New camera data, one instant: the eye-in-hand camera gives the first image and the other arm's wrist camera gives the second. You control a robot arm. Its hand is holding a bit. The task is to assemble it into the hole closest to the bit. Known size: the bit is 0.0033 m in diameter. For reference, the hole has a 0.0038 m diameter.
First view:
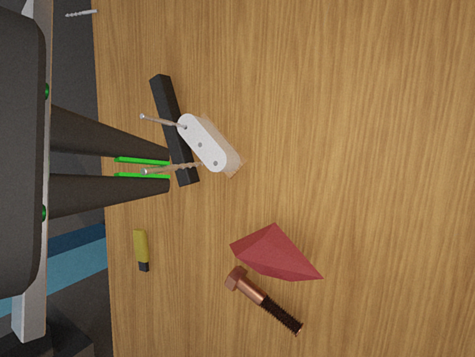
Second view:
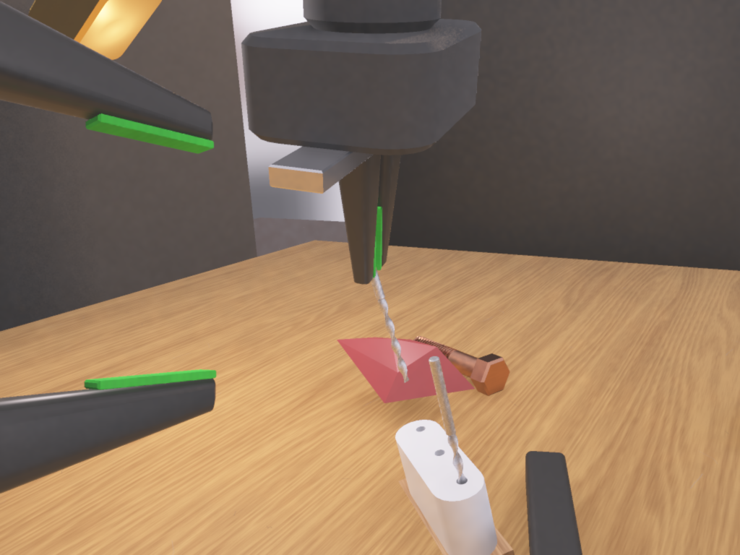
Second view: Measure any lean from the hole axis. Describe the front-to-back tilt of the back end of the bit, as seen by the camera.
Leaning away from the camera
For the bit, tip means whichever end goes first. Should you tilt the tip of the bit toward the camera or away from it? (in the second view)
away
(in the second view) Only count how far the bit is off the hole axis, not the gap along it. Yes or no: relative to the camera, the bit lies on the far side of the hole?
Yes
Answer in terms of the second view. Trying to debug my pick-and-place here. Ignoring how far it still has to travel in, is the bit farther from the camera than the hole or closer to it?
Farther
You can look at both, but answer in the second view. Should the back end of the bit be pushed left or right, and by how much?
Right, 3°
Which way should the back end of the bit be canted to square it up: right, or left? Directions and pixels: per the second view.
It should be canted right.
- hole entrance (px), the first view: (215, 163)
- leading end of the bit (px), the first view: (202, 163)
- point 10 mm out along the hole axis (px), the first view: (208, 163)
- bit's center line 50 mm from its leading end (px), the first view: (156, 169)
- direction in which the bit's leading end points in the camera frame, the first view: [0.30, -0.11, 0.95]
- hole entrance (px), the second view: (420, 428)
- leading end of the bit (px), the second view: (406, 380)
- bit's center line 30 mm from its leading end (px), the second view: (383, 306)
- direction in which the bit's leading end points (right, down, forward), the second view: [0.29, 0.94, 0.16]
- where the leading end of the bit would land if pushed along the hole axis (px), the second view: (418, 427)
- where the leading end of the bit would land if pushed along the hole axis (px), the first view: (217, 164)
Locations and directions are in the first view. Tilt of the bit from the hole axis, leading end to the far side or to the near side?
far side
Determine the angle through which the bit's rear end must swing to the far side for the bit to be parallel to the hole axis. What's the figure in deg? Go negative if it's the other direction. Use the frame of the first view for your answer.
7
